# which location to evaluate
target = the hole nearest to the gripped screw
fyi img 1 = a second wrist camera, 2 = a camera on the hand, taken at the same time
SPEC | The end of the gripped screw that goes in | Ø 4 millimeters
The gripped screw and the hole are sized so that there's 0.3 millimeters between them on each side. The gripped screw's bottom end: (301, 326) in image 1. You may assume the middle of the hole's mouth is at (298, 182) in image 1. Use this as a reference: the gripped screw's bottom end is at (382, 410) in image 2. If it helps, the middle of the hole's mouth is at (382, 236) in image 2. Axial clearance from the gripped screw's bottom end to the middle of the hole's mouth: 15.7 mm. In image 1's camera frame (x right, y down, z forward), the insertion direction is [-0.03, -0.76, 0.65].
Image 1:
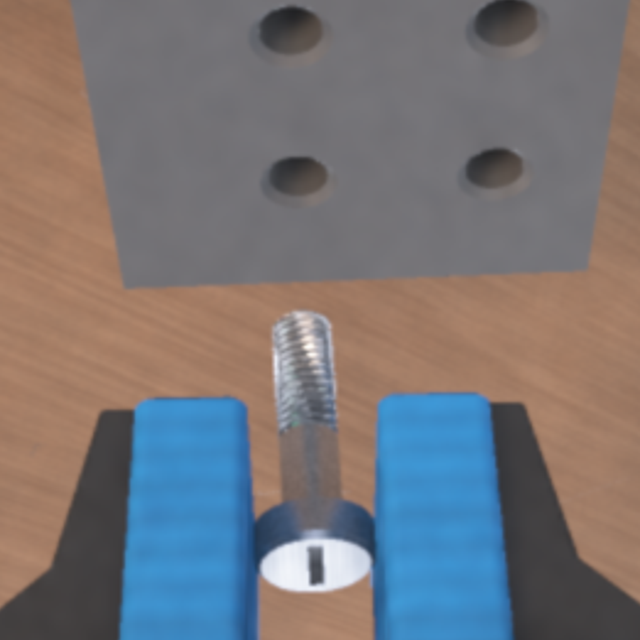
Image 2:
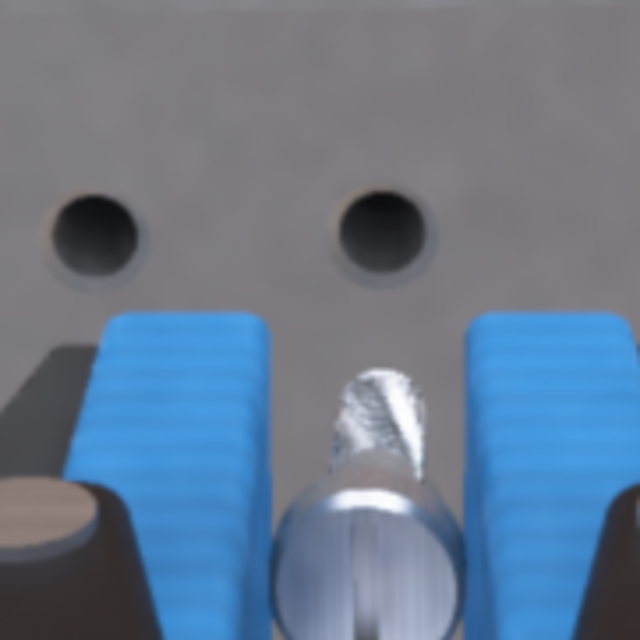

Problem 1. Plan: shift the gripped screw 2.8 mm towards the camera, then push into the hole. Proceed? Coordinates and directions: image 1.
Not yet. That move goes the wrong way. Move the gripped screw 2.8 mm away from the camera. Then push it straight in.

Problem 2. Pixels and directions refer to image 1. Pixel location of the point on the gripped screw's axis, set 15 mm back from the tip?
(313, 521)

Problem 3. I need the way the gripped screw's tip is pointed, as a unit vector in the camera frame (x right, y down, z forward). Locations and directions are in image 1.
[-0.06, -0.78, 0.62]

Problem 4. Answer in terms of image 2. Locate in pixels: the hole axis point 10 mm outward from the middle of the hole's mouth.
(381, 306)

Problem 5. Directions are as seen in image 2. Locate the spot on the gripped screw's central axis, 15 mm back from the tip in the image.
(369, 555)

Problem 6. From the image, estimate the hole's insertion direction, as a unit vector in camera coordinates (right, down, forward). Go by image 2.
[0.01, -0.17, 0.99]

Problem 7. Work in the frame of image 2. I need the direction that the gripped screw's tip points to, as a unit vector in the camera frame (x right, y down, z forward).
[0.04, -0.14, 0.99]

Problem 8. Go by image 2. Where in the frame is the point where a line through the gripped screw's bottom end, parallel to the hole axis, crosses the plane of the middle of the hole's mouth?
(384, 287)

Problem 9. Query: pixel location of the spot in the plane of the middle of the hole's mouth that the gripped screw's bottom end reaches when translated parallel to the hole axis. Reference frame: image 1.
(296, 157)
